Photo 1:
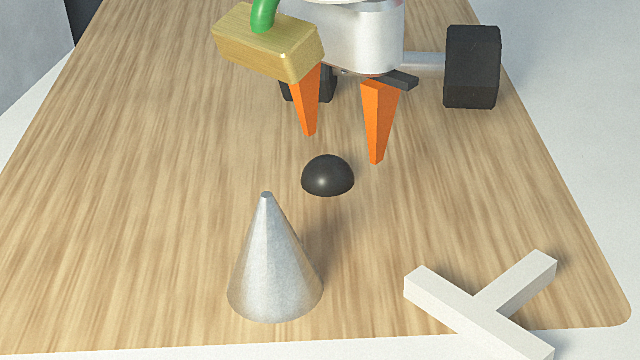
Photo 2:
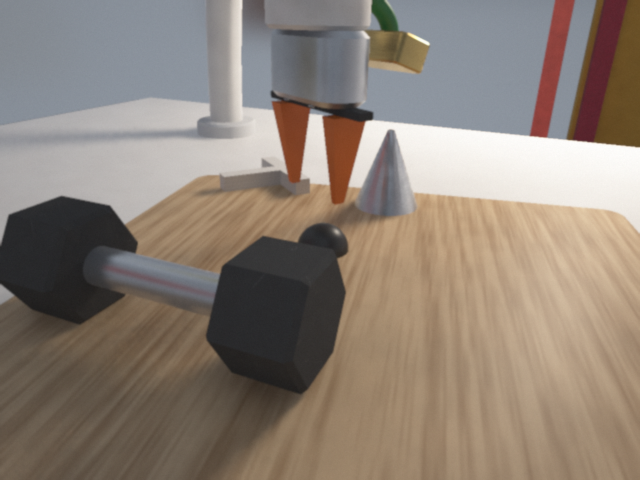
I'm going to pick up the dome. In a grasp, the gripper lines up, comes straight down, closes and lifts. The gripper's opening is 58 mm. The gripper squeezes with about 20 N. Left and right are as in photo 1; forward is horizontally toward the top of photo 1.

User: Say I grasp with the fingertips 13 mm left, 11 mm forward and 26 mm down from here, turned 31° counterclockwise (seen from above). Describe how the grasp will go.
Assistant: It slips out of the fingers as they lift.
